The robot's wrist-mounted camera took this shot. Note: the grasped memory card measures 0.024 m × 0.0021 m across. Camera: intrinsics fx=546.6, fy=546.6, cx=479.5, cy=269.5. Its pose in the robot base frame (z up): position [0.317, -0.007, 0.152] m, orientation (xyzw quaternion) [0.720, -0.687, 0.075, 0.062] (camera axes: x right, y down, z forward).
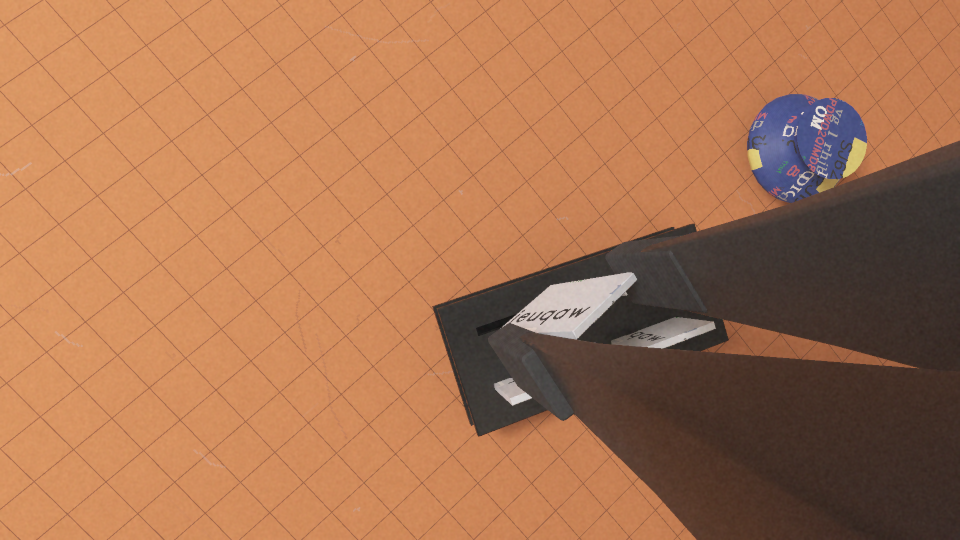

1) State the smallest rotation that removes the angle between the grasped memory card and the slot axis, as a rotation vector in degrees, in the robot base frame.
[-19, -8, 0]
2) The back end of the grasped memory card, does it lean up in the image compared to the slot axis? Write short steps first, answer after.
Leading end at (524, 312)
30 mm back along its center line: (601, 304)
If it were straight, that would be at (561, 320)
The difference has a component of 15.3 px up in the image
At about 4.49 px/mm, that's 15.3 / 4.49 = 3.4 mm
Its back end leans asin(3.4 / 30) = 7° that way, so its leading end points down in the image
Answer: Yes
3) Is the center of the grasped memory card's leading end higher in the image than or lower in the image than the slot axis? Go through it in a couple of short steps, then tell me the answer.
Leading end at (524, 312), slot at (514, 319)
Gap along the axis ≈ 16.8 mm
Pushed straight in, it lands at (509, 308)
Its miss has a component of 10.3 px up in the image
Scale that way ≈ 3.3 px/mm
Offset = 10.3 / 3.3 = 3.1 mm
Answer: Higher
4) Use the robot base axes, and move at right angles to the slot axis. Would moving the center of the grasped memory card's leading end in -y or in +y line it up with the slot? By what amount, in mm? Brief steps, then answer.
Move right ≈ 1.7 mm, along [0.05, -1.00, 0.00]
Move down in the image ≈ 3.1 mm, along [-1.00, -0.05, 0.00]
y: 1.7 × -1.0 + 3.1 × -0.05 = -1.9 mm
Answer: 1.9 mm -y
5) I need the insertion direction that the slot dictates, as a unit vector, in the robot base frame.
[0.00, 0.00, -1.00]
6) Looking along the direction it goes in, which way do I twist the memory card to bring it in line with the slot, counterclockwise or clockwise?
Twist it 16° clockwise.
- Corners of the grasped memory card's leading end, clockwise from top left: (492, 334), (550, 285), (553, 291), (496, 341)
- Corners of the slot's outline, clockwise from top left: (475, 327), (550, 302), (552, 310), (478, 336)
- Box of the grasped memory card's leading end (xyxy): [492, 285, 553, 341]
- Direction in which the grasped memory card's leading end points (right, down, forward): [-0.51, 0.13, 0.85]
